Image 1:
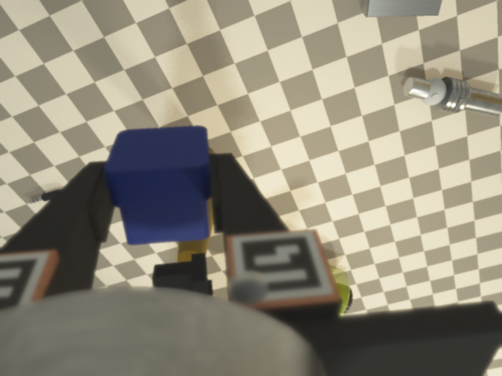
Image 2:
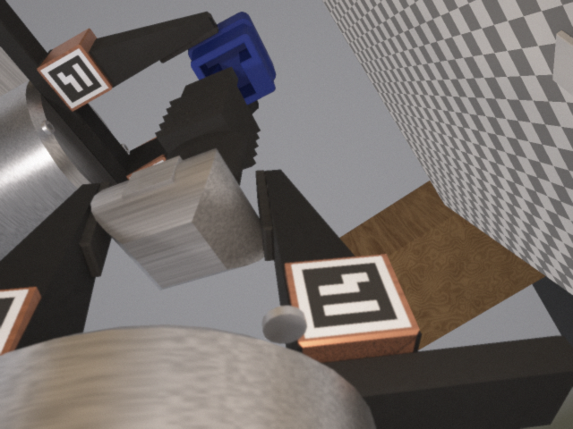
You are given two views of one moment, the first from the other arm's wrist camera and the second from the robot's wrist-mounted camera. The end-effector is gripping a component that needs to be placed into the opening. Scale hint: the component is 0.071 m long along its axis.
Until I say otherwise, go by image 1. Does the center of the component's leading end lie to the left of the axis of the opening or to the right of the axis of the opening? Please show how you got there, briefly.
Tip at [179, 268], opening at [170, 219]
Gap along the axis ≈ 15.3 mm
Pushed straight in, it lands at [174, 228]
Its miss has a component of 2.3 px to the right
Scale that way ≈ 3.5 px/mm
Offset = 2.3 / 3.5 = 0.7 mm
=> Right
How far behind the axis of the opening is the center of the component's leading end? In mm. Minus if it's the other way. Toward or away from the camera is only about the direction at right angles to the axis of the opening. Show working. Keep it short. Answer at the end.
Image 1: tip at [179, 268], opening at [170, 219]
Image 2: tip at [221, 97], opening at [234, 77]
Let g be the gap along the axis, d the offset away from image 1's camera, and s the offset to the right in image 1
s ≈ 0.7 mm
In image 1 it looks 15.2 mm out along the axis: 0.82 g - 0.57 d = 15.2
In image 2 it looks -4.7 mm across the axis (right is positive): 0.96 d - 0.29 s = -4.7
Solving: g = 15.3 mm, d = -4.7 mm
=> -4.7
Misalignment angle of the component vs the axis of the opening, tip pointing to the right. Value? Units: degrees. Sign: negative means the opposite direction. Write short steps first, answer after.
Tip at [179, 268]
10 mm back along its center line: [182, 295]
If it were straight, that would be at [183, 291]
The difference has a component of 0.9 px to the left
At about 3.22 px/mm, that's 0.9 / 3.22 = 0.3 mm
Its back end leans asin(0.3 / 10) = 2° that way, so its tip points to the right
=> 2
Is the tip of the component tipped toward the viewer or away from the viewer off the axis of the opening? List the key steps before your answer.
Tip at [179, 268]
10 mm back along its center line: [182, 295]
If it were straight, that would be at [183, 291]
The difference has a component of 3.7 px toward the viewer
At about 2.28 px/mm, that's 3.7 / 2.28 = 1.6 mm
Its back end leans asin(1.6 / 10) = 9° that way, so its tip points away from the viewer
=> Away
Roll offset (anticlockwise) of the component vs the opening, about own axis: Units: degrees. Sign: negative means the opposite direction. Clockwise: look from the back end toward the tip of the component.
-2
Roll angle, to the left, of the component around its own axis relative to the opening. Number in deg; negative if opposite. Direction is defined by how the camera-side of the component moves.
-2
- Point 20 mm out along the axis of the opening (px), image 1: [177, 269]
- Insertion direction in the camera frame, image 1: [-0.01, -0.85, -0.53]
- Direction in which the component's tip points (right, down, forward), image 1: [-0.02, -0.92, -0.38]
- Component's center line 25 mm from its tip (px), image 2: [209, 138]
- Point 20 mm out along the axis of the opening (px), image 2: [236, 100]
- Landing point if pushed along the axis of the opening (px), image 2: [220, 80]
